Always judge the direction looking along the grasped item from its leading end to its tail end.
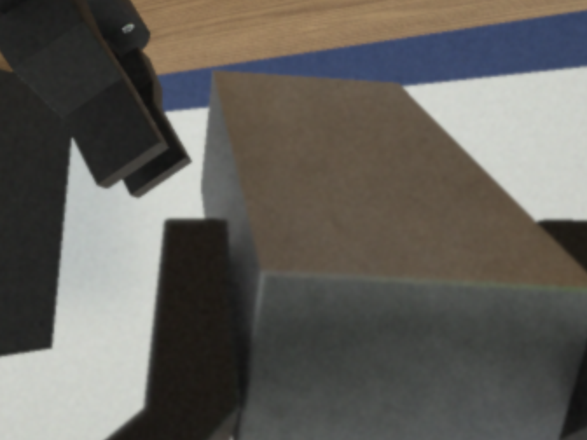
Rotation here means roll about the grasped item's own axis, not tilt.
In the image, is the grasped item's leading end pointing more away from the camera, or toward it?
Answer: away

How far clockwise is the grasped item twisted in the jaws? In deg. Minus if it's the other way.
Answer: -5
